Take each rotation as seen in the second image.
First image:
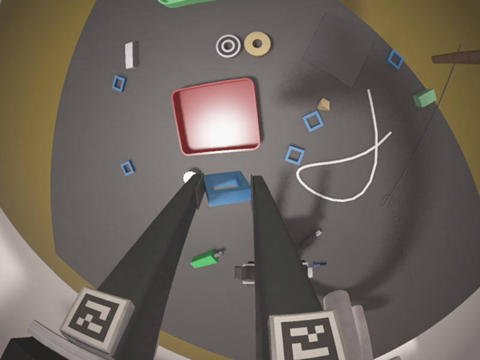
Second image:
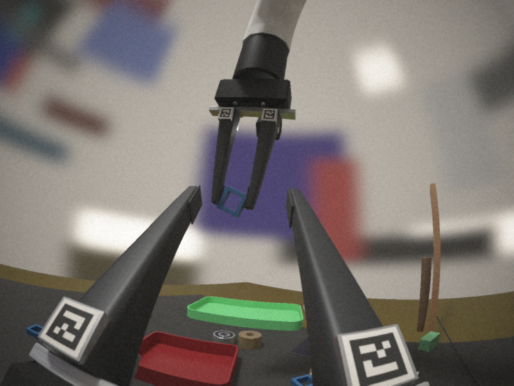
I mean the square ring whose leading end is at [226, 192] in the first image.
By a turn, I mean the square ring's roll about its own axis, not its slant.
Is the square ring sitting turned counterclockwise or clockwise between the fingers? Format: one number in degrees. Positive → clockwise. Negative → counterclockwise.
17

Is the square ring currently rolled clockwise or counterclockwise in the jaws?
clockwise
